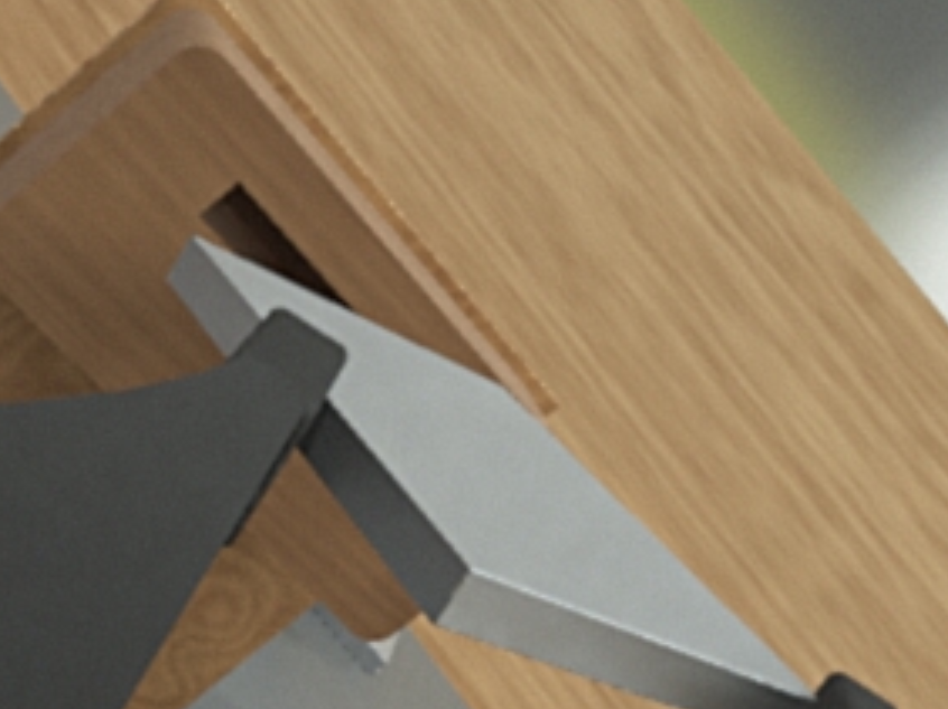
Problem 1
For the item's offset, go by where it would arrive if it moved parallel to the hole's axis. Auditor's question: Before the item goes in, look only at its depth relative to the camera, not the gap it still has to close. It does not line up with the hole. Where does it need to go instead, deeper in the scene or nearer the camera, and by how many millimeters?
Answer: Deeper in the scene, 7 mm

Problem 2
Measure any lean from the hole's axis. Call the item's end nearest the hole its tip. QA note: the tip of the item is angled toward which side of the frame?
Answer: Left

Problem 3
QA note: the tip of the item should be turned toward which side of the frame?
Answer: Right

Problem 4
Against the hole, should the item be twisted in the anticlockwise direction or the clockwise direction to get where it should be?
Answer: clockwise

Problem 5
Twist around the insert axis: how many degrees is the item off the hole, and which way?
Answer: 18°, counterclockwise

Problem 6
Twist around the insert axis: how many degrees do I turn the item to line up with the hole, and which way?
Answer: 18°, clockwise

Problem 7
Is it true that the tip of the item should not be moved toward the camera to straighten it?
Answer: Yes

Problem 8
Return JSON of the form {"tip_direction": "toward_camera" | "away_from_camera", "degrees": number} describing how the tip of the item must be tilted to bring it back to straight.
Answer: {"tip_direction": "away_from_camera", "degrees": 12}
